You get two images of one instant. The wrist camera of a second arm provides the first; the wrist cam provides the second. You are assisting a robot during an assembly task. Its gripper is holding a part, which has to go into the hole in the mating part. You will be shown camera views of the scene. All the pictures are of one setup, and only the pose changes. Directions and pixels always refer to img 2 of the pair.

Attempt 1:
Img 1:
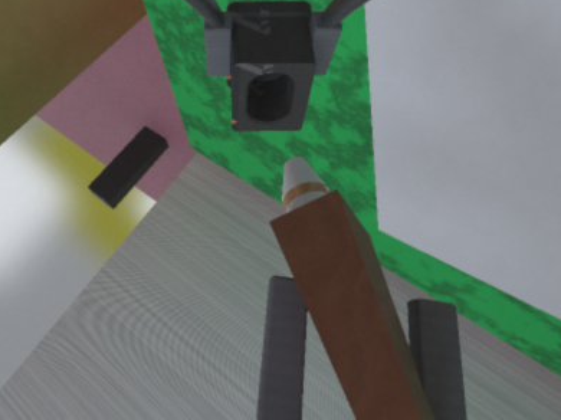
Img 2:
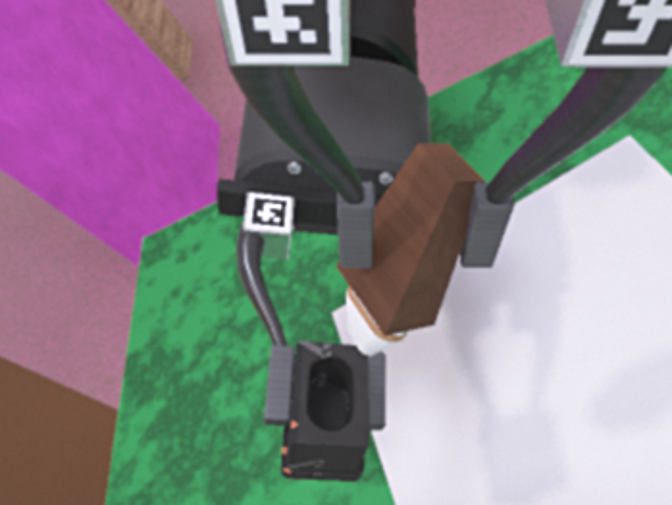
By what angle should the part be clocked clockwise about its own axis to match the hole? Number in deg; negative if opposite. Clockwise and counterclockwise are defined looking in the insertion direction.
28

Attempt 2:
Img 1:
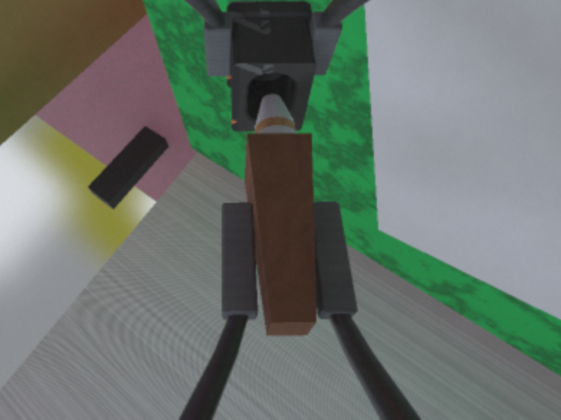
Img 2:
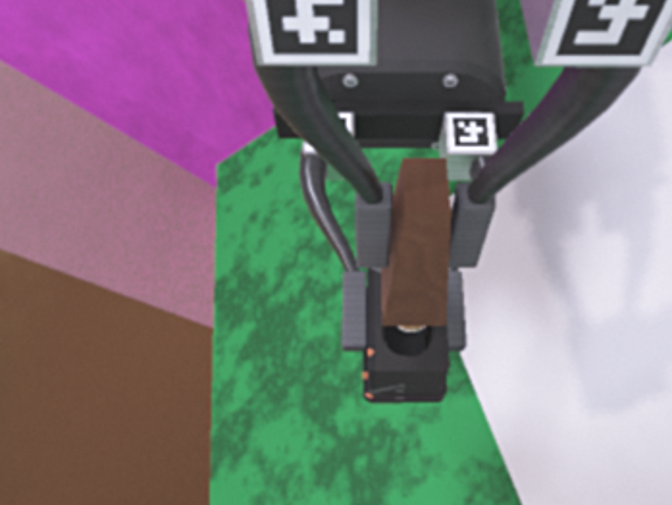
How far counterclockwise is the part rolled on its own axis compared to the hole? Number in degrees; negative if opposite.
0

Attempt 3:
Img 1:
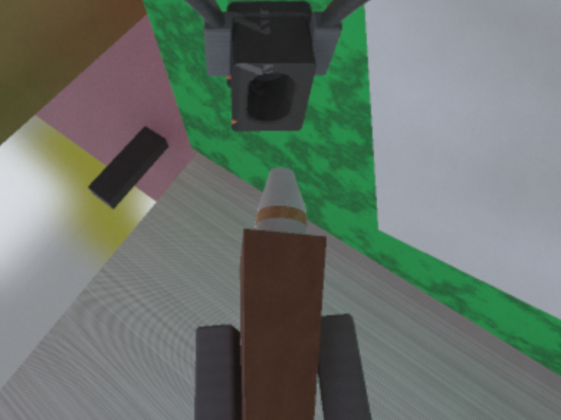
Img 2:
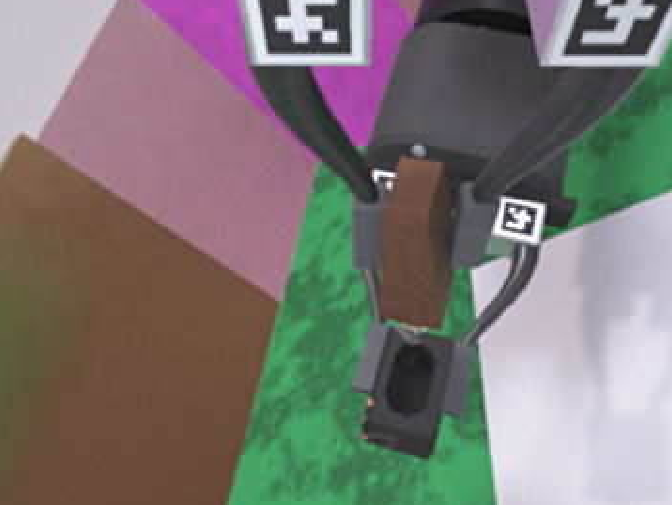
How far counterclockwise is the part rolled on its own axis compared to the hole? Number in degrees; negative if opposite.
-1
